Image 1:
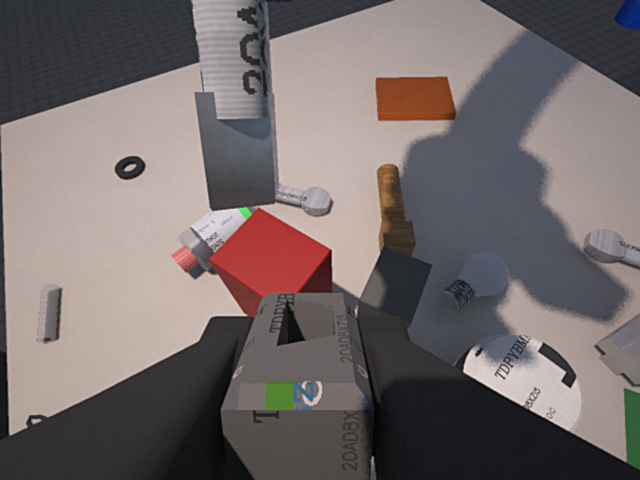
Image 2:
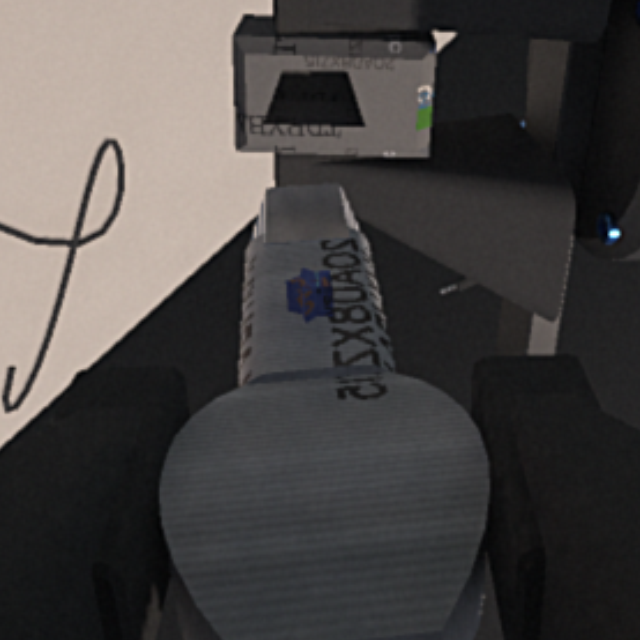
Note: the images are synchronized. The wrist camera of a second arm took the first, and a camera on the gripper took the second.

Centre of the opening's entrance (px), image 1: [308, 319]
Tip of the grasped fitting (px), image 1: [250, 196]
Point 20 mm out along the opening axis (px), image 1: [306, 202]
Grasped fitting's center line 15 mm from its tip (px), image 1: [240, 89]
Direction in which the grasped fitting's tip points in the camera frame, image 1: [0.01, 0.93, 0.37]
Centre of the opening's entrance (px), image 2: [314, 98]
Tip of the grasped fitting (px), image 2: [304, 213]
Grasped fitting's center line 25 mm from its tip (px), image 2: [313, 327]
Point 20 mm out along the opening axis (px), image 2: [307, 150]
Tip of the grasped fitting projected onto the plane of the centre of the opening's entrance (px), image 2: [312, 151]
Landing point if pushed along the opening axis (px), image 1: [257, 318]
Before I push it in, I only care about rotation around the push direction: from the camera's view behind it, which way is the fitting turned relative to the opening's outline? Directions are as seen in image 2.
Counterclockwise
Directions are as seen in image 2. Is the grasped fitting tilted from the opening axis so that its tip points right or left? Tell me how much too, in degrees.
Left, 5°
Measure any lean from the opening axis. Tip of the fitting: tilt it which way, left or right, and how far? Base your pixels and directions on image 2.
5° to the right
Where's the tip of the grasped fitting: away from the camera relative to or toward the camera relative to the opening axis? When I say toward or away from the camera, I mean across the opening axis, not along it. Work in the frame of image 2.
Away
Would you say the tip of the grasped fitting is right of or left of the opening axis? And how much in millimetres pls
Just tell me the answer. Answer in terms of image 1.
Left, 8.5 mm
